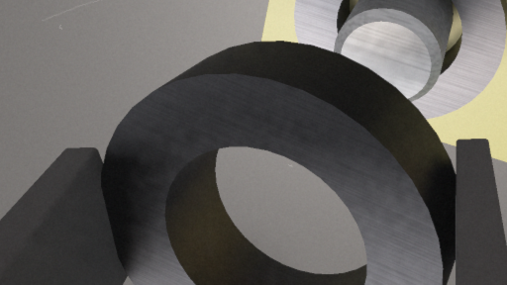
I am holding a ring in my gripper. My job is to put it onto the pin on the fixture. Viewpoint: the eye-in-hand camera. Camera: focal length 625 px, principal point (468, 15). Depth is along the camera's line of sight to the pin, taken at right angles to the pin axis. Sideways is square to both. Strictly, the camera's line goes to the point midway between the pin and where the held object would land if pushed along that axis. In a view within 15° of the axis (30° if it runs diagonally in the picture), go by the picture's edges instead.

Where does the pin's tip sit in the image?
(385, 62)

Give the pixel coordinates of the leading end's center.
(303, 193)

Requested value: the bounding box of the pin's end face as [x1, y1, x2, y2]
[340, 21, 430, 101]

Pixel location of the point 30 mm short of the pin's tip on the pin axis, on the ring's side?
(348, 151)

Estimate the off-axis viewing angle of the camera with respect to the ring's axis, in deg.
44

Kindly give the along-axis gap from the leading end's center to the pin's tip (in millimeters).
40

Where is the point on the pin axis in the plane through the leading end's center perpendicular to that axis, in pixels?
(330, 194)

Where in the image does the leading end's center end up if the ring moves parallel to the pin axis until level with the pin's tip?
(366, 62)

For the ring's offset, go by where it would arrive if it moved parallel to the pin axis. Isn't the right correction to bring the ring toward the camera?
Yes

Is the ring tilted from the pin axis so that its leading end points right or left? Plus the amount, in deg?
9 degrees right

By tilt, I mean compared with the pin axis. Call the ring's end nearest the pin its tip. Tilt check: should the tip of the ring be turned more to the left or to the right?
left

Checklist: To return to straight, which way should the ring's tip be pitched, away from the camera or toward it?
The tip should be pitched 2° toward the camera.

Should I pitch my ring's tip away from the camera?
No.

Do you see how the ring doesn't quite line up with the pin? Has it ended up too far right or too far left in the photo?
It's ended up too far left.

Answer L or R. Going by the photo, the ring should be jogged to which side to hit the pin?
R
